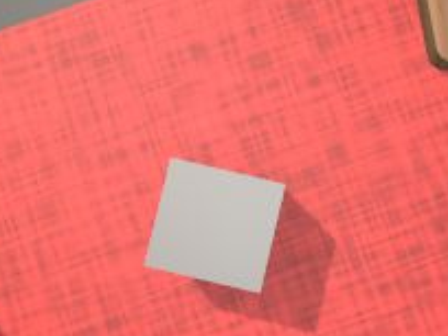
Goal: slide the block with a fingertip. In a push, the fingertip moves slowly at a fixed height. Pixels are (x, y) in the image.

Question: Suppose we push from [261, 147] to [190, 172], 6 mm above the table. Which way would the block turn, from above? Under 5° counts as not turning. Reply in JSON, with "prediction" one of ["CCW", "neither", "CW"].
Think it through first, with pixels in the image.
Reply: In the image, it goes mostly left.
The center of mass is at [222, 222]. Projected to the push's height, it's at [227, 221].
The push's line passes above the center of mass.
Pushing left, above the center of mass, turns it counterclockwise.
Answer: {"prediction": "CCW"}
